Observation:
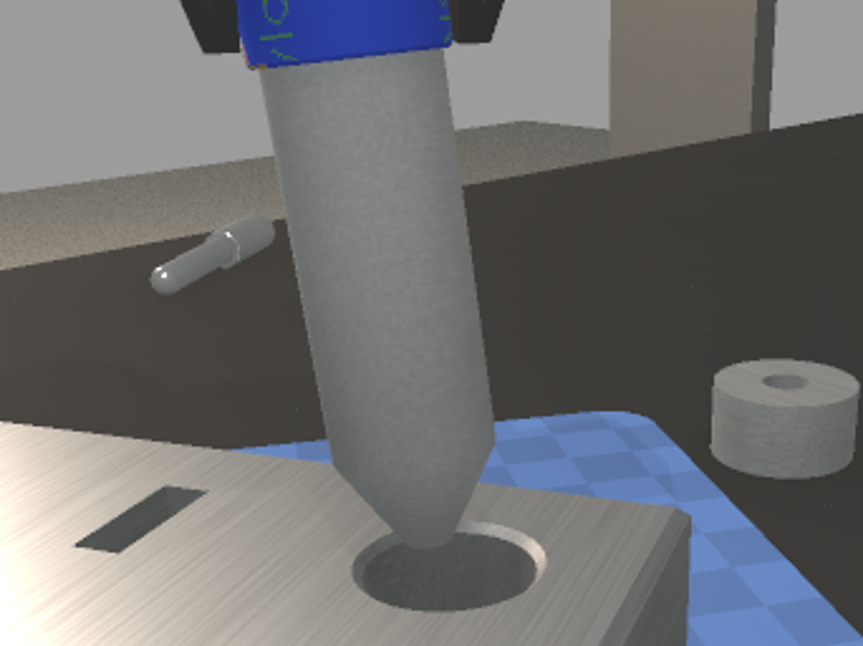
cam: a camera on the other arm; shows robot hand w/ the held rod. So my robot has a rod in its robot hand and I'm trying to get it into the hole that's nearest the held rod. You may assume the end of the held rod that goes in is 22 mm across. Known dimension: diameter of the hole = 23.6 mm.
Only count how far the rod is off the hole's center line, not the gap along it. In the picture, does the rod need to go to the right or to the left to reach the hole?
It needs to go to the right.
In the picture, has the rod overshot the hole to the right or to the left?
It has overshot to the left.
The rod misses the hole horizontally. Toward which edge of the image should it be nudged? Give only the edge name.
right
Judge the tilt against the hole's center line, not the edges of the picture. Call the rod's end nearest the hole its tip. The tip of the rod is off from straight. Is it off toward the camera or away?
toward
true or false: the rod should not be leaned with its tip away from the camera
false
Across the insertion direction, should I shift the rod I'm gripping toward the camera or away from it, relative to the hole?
I should shift it toward the camera.
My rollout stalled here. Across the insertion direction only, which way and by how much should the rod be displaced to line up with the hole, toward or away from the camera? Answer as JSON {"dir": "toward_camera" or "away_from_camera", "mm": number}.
{"dir": "toward_camera", "mm": 4}
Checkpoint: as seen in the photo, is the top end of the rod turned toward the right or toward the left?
left
